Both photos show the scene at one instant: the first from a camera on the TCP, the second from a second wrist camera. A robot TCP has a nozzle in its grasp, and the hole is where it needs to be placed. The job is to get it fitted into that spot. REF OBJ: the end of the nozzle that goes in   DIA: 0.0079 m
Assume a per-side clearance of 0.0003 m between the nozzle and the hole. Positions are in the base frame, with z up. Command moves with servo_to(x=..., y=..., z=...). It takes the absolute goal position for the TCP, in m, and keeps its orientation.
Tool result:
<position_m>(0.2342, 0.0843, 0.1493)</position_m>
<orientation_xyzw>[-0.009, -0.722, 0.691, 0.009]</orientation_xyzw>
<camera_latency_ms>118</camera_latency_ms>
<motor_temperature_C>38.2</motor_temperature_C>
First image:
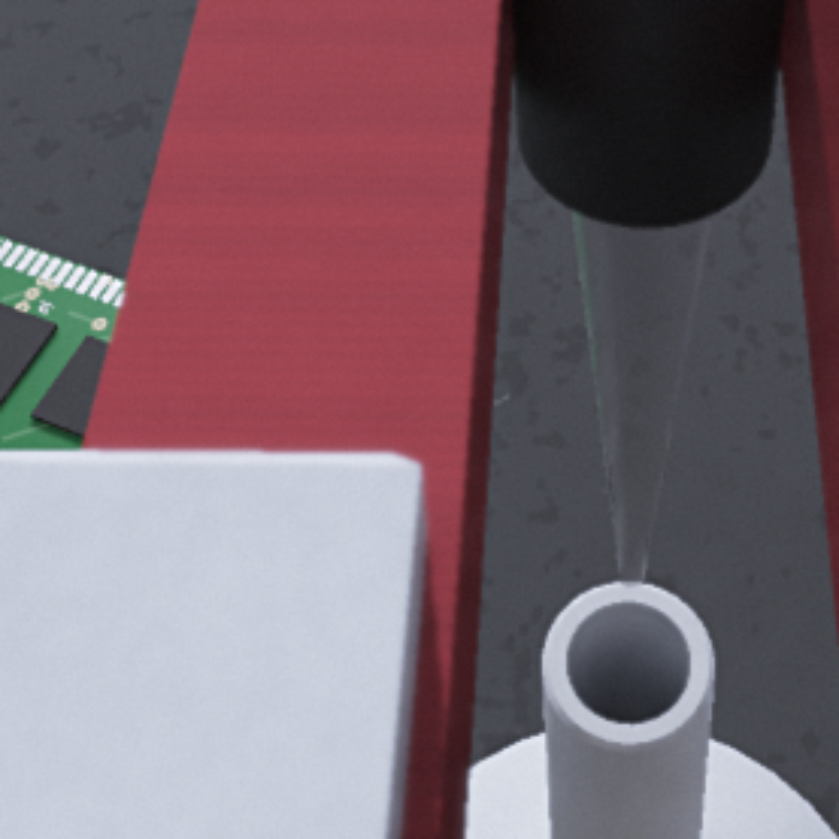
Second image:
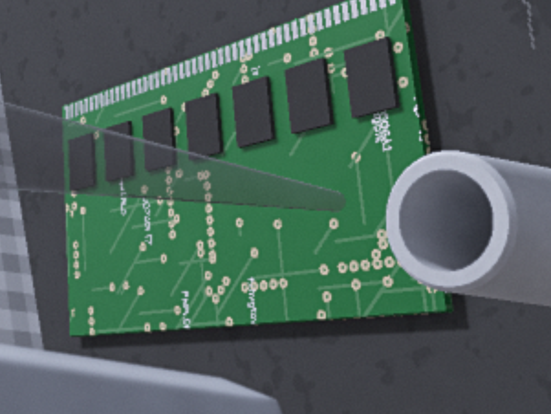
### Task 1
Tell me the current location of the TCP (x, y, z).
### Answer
(0.2342, 0.0843, 0.1493)
